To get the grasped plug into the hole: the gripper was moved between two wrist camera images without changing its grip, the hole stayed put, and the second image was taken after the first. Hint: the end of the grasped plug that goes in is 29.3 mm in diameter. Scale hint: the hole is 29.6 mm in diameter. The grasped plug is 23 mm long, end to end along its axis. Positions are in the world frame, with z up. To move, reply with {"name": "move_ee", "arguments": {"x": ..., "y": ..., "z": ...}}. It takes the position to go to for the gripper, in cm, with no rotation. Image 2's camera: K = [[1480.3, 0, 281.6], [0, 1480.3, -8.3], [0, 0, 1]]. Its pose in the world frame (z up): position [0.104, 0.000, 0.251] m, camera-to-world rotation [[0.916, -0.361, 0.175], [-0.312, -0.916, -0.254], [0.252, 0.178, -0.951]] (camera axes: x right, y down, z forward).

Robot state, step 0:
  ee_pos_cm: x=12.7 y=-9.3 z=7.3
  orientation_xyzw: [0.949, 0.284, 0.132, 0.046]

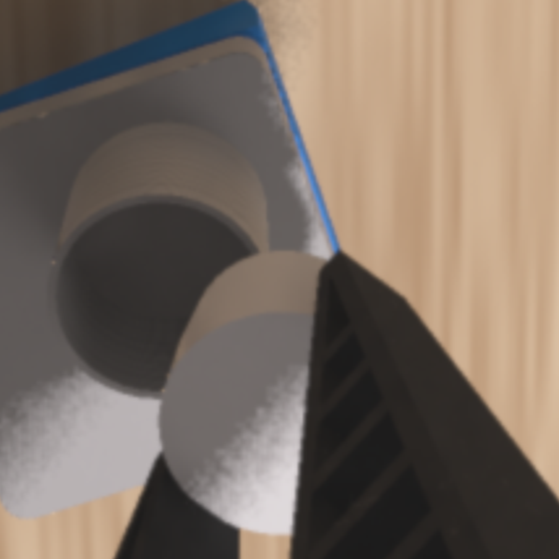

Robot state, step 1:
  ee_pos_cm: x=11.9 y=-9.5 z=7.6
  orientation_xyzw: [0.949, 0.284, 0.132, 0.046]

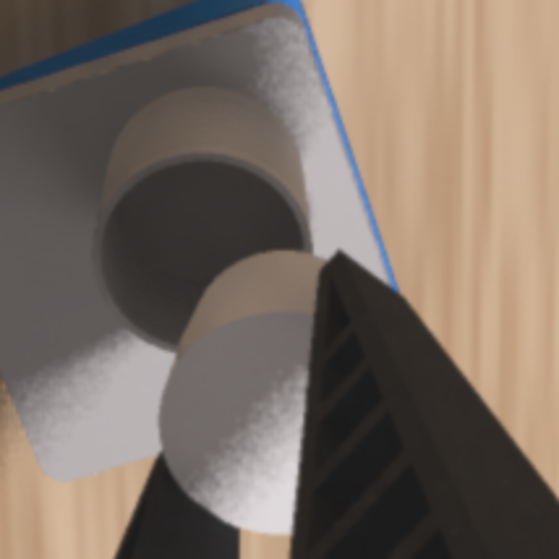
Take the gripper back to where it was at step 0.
{"name": "move_ee", "arguments": {"x": 12.7, "y": -9.3, "z": 7.3}}
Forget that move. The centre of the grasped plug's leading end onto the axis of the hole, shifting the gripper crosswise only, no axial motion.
{"name": "move_ee", "arguments": {"x": 11.0, "y": -8.5, "z": 7.4}}
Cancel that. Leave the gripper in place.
{"name": "move_ee", "arguments": {"x": 11.9, "y": -9.5, "z": 7.6}}
